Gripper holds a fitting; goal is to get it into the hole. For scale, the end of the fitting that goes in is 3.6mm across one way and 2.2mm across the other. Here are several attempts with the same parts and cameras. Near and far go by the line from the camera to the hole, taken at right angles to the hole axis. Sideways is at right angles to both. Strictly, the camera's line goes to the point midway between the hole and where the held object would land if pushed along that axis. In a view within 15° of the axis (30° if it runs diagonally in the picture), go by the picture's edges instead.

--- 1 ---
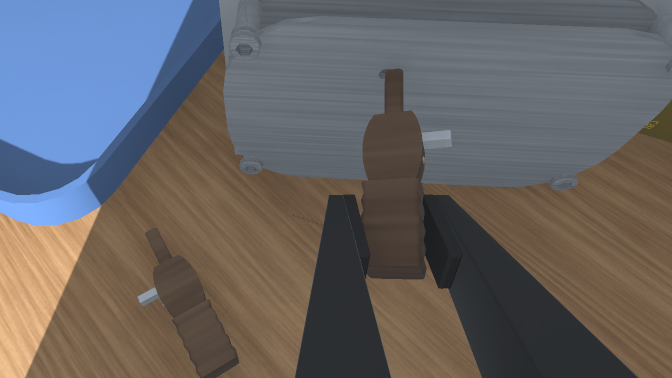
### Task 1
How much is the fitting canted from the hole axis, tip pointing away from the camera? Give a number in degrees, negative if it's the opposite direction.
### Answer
-6

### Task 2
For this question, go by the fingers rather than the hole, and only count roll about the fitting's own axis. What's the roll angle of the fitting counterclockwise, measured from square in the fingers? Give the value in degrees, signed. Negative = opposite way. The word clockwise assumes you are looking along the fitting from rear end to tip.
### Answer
23

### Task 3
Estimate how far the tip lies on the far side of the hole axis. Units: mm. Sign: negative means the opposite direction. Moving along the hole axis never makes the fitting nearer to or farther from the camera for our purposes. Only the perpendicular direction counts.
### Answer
-0.8

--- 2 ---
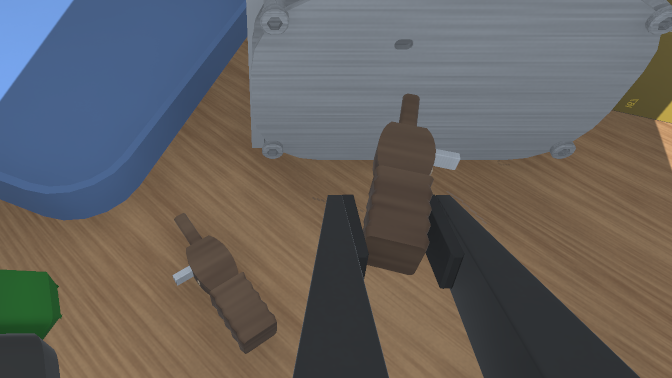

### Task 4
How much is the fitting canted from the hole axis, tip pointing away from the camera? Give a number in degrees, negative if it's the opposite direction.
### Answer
10

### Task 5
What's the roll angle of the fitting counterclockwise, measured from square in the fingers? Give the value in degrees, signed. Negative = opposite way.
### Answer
0

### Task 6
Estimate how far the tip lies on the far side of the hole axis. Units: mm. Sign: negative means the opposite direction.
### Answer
4.0
